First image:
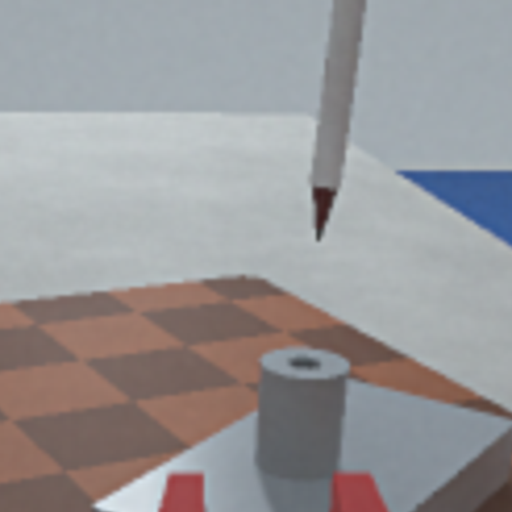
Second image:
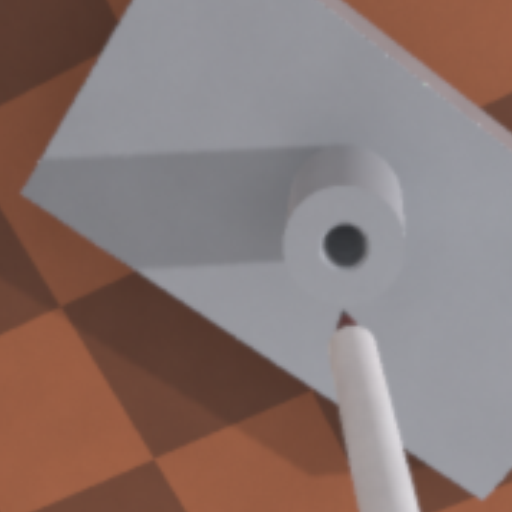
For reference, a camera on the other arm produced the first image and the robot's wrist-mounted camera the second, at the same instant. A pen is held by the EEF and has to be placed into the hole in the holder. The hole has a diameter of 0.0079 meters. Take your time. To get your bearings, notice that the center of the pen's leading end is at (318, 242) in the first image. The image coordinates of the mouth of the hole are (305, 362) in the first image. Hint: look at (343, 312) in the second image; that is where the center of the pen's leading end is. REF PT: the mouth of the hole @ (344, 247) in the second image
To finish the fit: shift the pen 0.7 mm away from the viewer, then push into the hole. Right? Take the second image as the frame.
No. That move goes the wrong way. Tilt the pen's tail end 6° to the left and 4° toward the viewer, pivoting on its leading end. Shift the pen 0.7 mm toward the viewer. Then push it straight in.
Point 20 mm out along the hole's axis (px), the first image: (311, 284)
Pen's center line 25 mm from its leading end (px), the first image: (332, 132)
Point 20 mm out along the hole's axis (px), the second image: (343, 286)
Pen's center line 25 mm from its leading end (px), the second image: (359, 384)
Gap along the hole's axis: 30.1 mm
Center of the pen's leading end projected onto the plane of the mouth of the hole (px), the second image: (345, 251)
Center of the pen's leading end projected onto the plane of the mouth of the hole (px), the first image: (307, 362)
